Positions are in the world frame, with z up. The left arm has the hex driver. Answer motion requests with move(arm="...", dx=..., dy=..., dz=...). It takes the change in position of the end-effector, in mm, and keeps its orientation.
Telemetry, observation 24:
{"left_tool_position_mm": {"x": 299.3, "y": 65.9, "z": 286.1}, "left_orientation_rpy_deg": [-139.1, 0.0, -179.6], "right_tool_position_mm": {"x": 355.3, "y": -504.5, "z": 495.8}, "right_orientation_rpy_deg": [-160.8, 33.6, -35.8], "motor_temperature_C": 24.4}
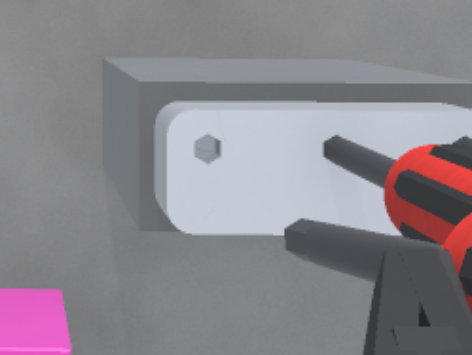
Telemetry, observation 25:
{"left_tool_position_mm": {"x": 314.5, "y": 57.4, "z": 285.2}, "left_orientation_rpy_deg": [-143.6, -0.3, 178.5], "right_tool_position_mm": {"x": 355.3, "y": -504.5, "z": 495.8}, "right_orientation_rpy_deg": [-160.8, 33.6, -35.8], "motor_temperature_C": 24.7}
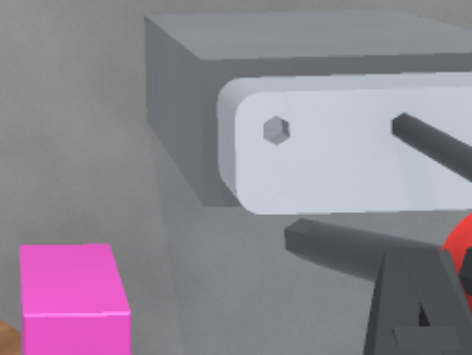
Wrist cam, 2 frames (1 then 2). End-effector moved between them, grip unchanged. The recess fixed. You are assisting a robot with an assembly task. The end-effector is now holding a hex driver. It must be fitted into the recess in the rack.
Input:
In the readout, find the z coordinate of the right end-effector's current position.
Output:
495.8
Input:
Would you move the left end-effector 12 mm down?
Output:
move(arm="left", dx=0.0, dy=0.0, dz=-12.0)
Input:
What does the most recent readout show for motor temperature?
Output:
24.7 C
